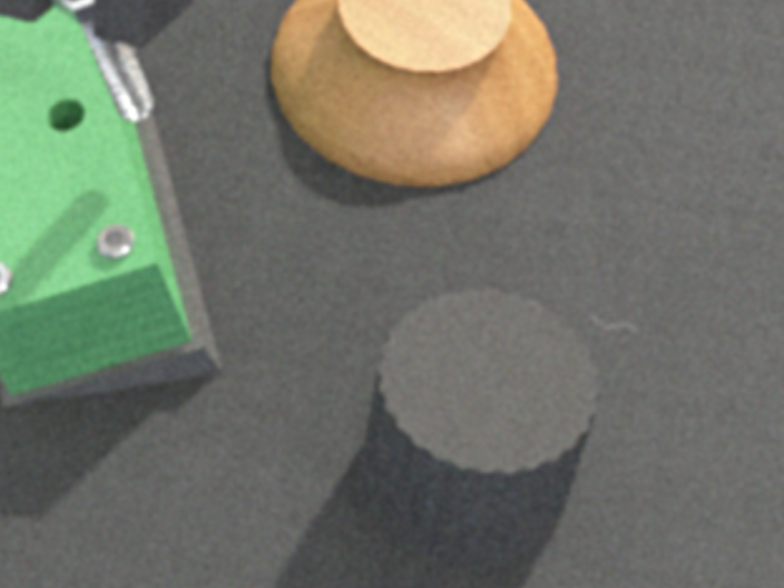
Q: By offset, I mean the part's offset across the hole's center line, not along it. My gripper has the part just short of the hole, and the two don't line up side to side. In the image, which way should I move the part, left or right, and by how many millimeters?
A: Left, 10.8 mm
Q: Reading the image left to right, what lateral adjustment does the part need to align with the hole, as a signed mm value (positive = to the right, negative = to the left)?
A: -10.8 mm
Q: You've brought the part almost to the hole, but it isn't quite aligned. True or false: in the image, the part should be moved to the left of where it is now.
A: True
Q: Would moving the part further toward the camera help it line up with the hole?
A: No
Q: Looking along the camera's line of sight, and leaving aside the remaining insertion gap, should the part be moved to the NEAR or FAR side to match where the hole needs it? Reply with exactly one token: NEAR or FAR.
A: FAR
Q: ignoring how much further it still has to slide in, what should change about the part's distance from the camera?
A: make it farther
